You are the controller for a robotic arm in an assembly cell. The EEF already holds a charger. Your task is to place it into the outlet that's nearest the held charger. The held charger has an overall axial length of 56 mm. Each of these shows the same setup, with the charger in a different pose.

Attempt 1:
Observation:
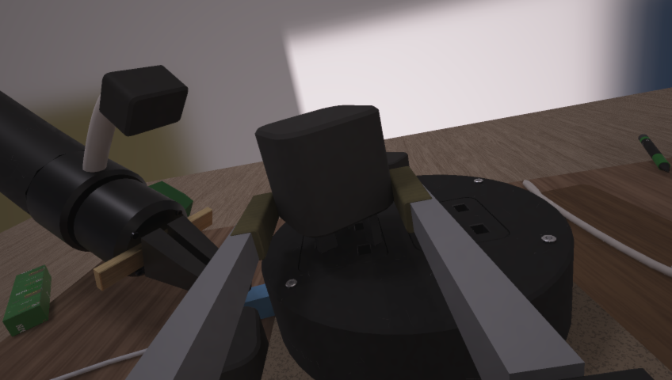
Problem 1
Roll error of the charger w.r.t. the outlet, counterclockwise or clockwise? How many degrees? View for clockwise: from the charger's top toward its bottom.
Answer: Counterclockwise, 28 deg
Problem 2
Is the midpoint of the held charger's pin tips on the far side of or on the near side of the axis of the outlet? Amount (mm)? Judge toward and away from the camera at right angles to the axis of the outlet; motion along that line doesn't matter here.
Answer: Near side, 5.3 mm
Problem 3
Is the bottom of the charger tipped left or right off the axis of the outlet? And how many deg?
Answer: Right, 1 deg
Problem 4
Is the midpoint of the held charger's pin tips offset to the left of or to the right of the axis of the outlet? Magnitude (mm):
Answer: Right, 0.3 mm
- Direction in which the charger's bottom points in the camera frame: [0.21, 0.92, 0.33]

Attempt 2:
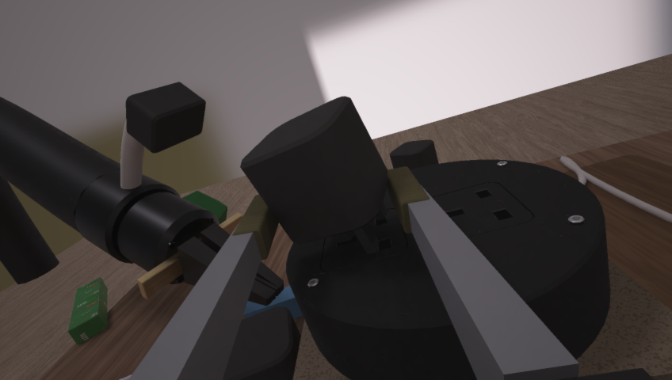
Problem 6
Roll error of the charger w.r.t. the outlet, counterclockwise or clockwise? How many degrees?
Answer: Clockwise, 17 deg
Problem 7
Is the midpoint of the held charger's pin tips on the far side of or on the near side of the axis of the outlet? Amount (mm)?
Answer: Near side, 4.6 mm
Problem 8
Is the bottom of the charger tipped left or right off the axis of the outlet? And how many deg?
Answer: Right, 11 deg
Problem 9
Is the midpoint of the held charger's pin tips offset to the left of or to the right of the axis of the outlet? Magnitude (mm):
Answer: Left, 1.2 mm
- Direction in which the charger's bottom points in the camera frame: [0.48, 0.80, 0.36]

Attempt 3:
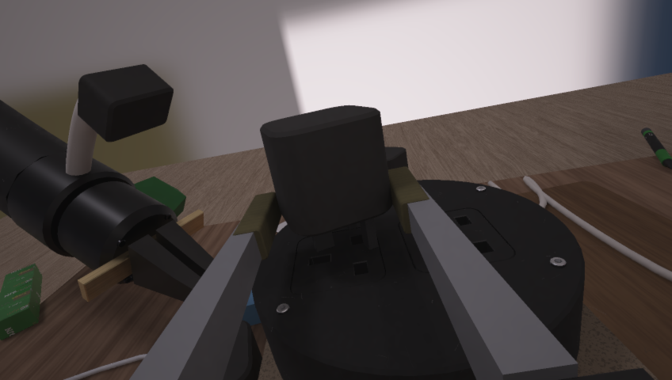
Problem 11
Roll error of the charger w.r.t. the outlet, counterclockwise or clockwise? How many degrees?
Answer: Counterclockwise, 20 deg
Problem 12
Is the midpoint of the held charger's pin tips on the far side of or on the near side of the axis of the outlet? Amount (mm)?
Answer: Far side, 4.5 mm
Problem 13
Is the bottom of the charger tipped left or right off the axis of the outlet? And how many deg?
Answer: Left, 1 deg
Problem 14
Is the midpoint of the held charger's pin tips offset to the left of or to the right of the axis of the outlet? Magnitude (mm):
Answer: Right, 3.0 mm
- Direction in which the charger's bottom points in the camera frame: [0.18, 0.93, 0.32]

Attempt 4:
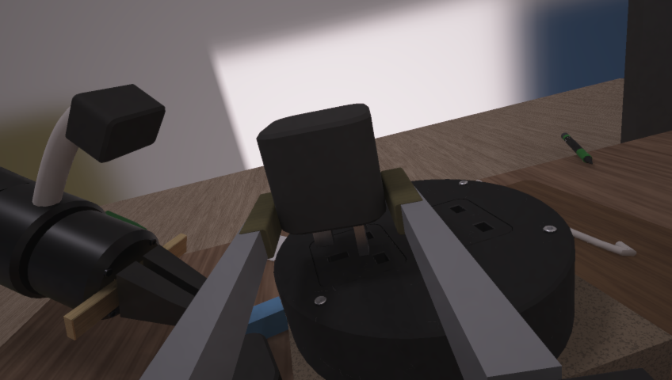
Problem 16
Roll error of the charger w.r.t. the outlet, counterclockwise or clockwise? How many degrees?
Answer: Clockwise, 14 deg
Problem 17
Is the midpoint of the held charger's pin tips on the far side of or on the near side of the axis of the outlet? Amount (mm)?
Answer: Near side, 3.8 mm
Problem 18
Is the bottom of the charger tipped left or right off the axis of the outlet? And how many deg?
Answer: Left, 1 deg
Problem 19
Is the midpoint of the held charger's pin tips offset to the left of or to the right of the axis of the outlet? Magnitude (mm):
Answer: Left, 4.0 mm
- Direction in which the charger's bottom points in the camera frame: [0.20, 0.92, 0.33]

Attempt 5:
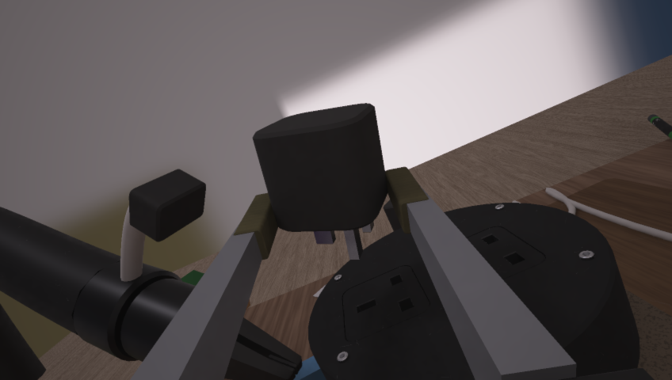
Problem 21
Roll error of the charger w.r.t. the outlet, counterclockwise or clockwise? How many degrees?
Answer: Clockwise, 22 deg
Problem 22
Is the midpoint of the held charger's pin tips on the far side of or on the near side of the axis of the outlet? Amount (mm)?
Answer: Far side, 0.8 mm
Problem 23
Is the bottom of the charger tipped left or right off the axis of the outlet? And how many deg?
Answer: Left, 12 deg
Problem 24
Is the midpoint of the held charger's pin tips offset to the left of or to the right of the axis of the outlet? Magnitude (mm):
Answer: Left, 4.5 mm
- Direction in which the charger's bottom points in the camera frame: [0.20, 0.92, 0.33]

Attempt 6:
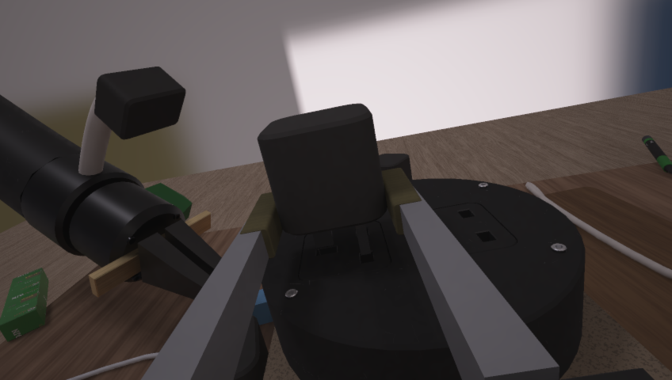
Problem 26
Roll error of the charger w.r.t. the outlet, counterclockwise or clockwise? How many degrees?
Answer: 0 deg
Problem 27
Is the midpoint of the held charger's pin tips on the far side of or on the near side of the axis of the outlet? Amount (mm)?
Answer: 0.0 mm
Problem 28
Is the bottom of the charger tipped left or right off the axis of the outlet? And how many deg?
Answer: 0 deg
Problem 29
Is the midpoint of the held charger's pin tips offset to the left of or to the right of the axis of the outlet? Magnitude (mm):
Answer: 0.0 mm
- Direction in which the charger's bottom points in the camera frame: [0.20, 0.92, 0.33]

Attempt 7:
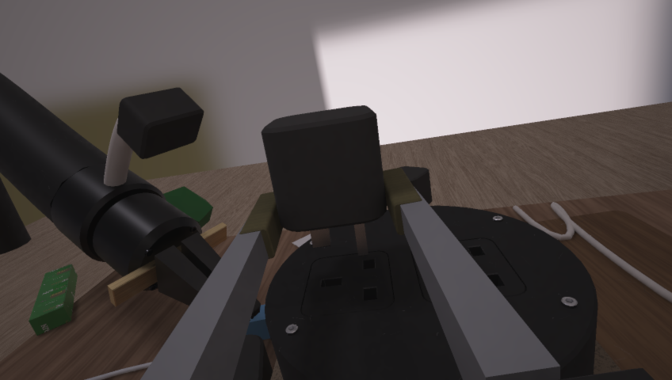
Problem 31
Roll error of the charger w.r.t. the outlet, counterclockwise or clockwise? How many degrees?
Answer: Counterclockwise, 4 deg
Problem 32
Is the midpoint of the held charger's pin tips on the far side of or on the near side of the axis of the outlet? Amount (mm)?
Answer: Far side, 4.2 mm
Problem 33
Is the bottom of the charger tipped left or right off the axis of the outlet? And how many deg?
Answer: Left, 2 deg
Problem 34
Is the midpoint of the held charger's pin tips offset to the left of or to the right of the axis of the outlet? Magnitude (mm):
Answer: Left, 0.5 mm
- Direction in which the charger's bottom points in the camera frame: [0.15, 0.95, 0.29]

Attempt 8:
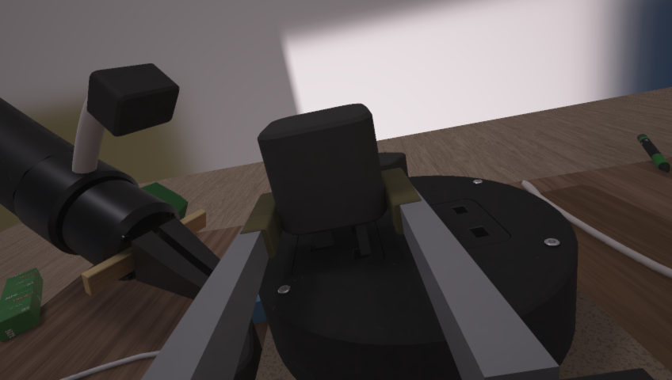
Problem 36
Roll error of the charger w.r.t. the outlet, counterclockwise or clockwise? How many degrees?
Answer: 0 deg
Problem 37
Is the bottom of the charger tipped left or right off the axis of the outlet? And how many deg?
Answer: 0 deg
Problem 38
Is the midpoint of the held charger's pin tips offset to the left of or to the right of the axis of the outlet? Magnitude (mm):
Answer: Right, 2.3 mm
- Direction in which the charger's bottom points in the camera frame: [0.20, 0.92, 0.33]
